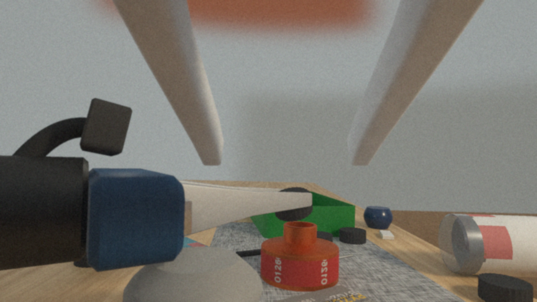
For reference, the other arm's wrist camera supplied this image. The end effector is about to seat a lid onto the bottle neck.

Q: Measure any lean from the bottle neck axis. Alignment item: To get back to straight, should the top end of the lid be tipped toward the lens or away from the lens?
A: The top end should be tipped 22.7° away from the lens.

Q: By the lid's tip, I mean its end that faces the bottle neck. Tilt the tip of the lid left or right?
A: Left

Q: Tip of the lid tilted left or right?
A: Right

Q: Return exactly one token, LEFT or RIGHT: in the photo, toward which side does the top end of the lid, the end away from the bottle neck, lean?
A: LEFT

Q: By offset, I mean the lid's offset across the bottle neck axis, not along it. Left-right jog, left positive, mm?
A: -6.2 mm
